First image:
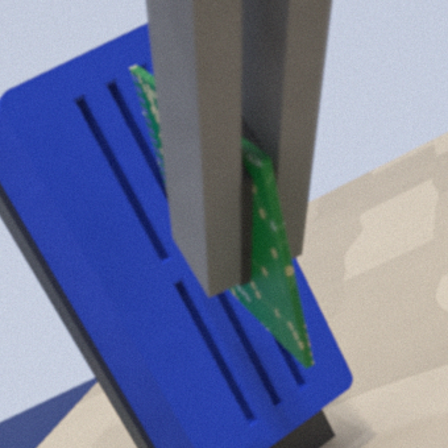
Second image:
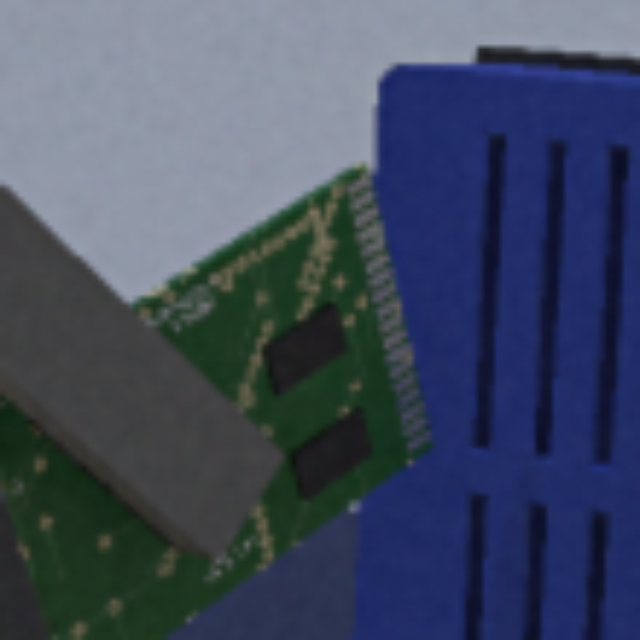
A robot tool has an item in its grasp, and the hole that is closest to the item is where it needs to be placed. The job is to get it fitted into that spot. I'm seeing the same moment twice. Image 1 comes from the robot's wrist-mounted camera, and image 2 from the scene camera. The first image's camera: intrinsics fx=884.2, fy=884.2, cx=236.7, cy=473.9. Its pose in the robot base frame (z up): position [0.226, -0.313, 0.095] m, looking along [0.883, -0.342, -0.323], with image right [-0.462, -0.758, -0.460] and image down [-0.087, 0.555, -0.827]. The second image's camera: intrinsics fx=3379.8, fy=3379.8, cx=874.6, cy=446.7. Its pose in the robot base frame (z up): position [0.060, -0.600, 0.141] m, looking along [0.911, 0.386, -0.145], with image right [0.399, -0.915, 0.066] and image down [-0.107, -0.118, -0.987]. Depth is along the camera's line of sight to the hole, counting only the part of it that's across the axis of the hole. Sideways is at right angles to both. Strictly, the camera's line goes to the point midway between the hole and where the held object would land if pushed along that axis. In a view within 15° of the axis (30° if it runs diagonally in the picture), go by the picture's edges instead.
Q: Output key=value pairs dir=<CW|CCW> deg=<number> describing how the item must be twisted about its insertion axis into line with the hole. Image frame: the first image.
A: dir=CCW deg=2
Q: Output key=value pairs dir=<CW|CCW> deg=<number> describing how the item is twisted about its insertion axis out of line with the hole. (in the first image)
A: dir=CW deg=2
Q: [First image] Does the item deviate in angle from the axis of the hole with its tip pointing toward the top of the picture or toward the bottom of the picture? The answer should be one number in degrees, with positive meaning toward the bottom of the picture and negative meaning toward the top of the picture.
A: -25
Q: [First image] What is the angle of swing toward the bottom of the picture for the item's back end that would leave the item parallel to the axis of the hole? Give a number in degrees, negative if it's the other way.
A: -25
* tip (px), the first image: (161, 160)
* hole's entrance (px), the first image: (124, 181)
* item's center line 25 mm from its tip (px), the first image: (210, 203)
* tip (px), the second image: (398, 307)
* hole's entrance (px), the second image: (487, 295)
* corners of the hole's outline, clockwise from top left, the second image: (487, 136), (503, 138), (487, 451), (471, 449)
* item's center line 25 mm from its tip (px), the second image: (243, 410)
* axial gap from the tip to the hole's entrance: 21 mm
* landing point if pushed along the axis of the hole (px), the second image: (488, 295)
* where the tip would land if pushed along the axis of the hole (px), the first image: (125, 181)
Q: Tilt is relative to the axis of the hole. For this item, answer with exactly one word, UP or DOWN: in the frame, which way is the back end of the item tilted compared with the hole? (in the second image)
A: DOWN
